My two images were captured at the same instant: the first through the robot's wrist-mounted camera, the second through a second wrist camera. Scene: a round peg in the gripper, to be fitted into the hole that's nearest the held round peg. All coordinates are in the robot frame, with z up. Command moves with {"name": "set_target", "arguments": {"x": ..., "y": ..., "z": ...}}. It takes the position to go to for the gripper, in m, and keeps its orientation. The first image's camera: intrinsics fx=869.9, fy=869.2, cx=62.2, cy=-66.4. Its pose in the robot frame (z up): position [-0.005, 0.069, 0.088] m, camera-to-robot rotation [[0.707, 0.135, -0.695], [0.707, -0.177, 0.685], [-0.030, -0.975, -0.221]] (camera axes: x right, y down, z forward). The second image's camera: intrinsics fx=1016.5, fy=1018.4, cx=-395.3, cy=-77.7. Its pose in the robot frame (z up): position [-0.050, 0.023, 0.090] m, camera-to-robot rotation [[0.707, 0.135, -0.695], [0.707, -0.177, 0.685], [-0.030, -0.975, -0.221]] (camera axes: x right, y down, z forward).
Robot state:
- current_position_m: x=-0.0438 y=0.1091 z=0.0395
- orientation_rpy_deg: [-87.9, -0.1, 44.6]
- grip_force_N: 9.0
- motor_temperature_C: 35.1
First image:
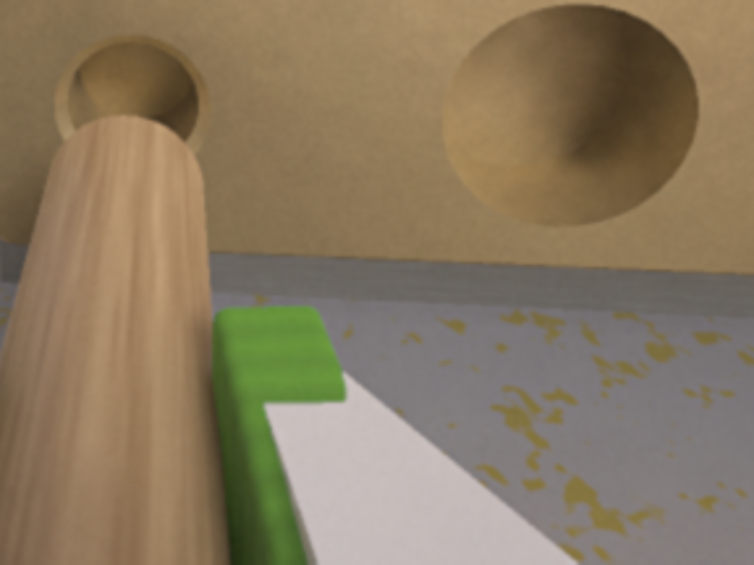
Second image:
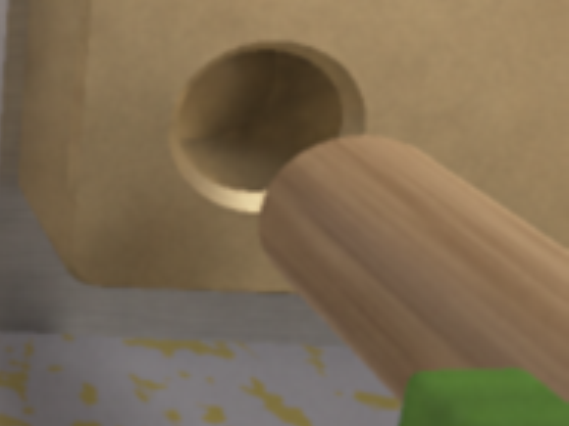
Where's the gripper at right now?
x=-0.0438 y=0.1091 z=0.0395
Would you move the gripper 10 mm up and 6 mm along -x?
{"name": "set_target", "arguments": {"x": -0.0498, "y": 0.1091, "z": 0.0495}}
